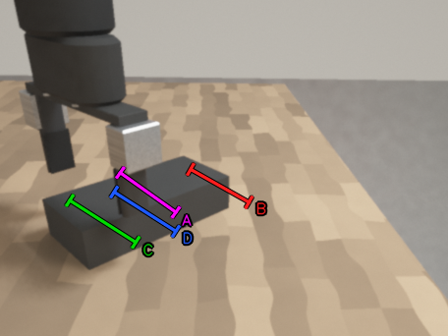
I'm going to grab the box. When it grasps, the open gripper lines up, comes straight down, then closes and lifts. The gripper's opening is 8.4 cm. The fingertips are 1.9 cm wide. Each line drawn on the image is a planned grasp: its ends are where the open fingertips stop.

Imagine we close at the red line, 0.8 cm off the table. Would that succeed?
No
